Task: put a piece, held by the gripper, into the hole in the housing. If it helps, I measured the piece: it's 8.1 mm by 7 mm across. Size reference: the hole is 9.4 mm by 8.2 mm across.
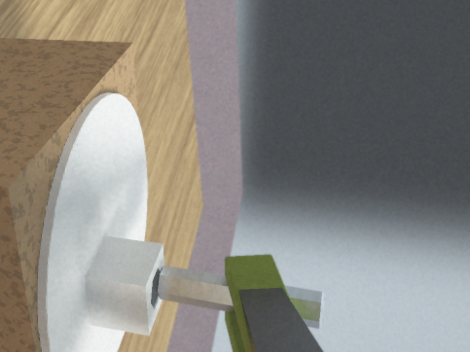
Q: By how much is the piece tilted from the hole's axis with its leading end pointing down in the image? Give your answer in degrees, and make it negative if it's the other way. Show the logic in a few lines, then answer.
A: Leading end at x=160, y=281
30 mm back along its center line: x=285, y=304
If it were straight, that would be at x=286, y=300
The difference has a component of 3.2 px down in the image
At about 4.52 px/mm, that's 3.2 / 4.52 = 0.7 mm
Its rear end leans asin(0.7 / 30) = 1° that way, so its leading end points up in the image
Answer: -1

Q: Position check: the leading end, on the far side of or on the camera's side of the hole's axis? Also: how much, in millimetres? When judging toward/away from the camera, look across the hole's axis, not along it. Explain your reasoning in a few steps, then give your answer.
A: Leading end at x=160, y=281, hole at x=156, y=288
Gap along the axis ≈ 0.3 mm
Pushed straight in, it lands at x=159, y=281
Its miss has a component of 2.1 px away from the camera
Scale that way ≈ 0.92 px/mm
Offset = 2.1 / 0.92 = 2.3 mm
Answer: far side, 2.3 mm

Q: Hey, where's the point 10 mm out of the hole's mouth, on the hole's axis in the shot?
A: x=197, y=294

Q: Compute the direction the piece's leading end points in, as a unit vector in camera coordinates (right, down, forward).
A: [-0.94, -0.07, 0.34]

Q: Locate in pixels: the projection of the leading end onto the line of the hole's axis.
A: x=157, y=288
